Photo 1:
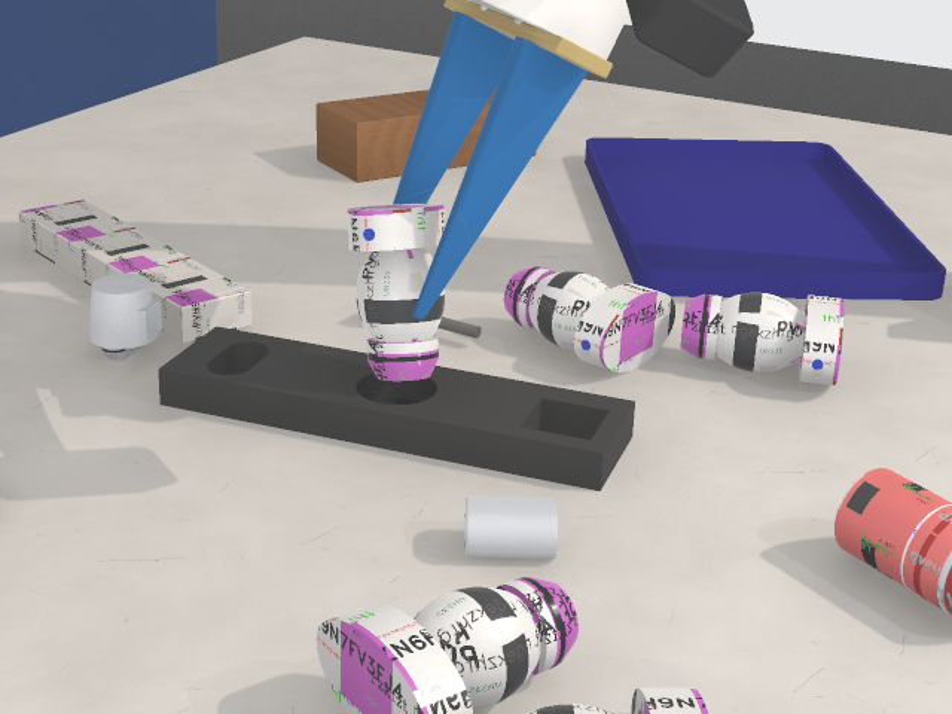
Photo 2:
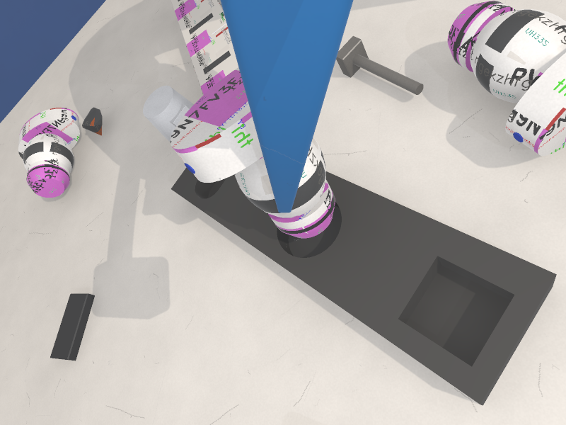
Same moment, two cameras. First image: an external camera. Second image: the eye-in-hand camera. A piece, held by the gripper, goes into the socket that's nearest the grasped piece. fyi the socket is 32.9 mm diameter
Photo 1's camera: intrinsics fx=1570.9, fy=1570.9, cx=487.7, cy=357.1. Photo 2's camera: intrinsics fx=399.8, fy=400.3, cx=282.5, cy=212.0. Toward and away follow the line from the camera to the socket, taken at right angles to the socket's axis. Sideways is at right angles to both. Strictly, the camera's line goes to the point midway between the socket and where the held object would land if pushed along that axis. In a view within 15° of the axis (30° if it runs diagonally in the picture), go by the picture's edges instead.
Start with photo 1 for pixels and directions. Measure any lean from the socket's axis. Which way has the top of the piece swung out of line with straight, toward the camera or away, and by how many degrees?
Away from the camera, 16°
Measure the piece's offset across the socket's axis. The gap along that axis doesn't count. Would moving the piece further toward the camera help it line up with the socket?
Yes
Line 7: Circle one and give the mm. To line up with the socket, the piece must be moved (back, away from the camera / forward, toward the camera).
Forward, toward the camera, 1 mm
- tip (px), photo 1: (404, 377)
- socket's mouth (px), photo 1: (396, 387)
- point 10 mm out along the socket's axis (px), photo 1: (397, 364)
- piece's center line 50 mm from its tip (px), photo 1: (398, 253)
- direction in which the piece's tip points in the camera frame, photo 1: [0.04, 0.99, 0.14]
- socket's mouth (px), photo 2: (308, 224)
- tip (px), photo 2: (310, 219)
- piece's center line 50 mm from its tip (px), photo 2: (260, 135)
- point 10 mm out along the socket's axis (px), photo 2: (299, 215)
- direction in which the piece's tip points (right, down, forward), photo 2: [0.42, 0.64, 0.64]
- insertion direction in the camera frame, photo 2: [0.45, 0.40, 0.80]
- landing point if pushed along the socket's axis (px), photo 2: (314, 223)
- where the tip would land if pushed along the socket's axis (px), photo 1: (403, 386)
